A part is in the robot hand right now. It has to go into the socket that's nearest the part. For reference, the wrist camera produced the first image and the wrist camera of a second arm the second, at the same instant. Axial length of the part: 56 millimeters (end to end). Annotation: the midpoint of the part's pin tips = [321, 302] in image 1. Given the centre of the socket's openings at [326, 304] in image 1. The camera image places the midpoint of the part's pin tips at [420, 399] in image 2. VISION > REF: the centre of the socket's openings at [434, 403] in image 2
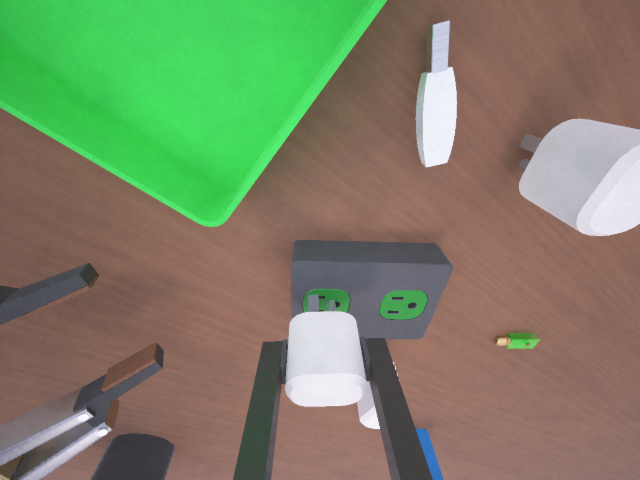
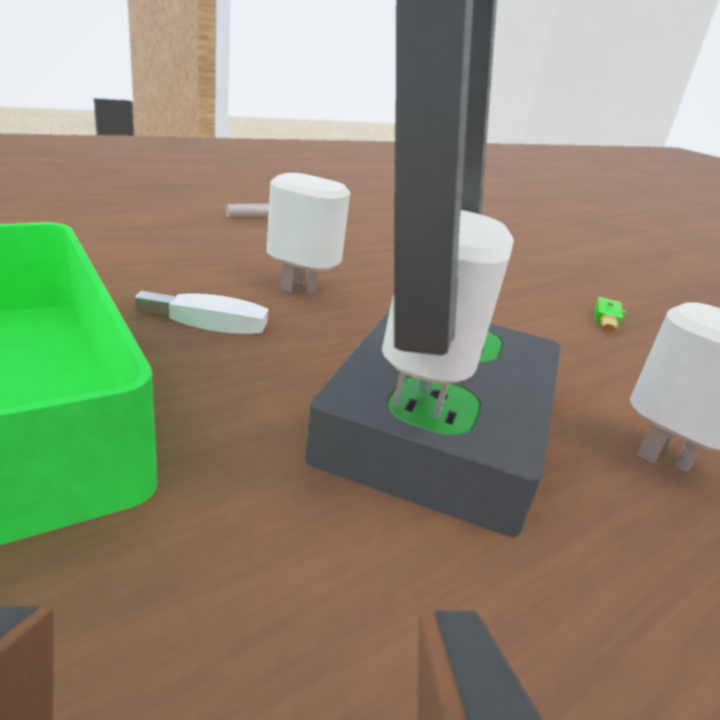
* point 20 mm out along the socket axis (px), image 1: [328, 330]
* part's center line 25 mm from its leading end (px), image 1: [323, 336]
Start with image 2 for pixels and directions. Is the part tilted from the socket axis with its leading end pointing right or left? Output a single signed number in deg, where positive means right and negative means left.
-1
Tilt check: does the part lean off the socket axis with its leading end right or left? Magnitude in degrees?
1 deg left
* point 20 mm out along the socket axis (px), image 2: [447, 347]
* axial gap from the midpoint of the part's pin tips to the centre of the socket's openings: 1.8 mm
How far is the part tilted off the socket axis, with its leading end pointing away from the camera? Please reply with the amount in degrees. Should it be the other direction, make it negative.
0
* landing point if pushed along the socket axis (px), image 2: [419, 404]
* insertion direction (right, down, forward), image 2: [-0.13, 0.86, 0.49]
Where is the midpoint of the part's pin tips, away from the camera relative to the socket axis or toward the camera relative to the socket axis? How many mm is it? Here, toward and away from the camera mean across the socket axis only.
2.6 mm toward
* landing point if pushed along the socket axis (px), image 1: [321, 299]
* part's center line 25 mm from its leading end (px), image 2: [437, 328]
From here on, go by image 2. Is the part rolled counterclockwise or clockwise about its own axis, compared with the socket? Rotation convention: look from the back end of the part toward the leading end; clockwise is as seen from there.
counterclockwise
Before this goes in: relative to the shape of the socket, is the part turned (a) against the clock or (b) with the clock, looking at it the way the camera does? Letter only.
a
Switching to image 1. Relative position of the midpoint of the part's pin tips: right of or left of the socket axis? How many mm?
2.8 mm left
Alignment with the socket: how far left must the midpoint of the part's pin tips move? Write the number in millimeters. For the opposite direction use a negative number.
-2.8
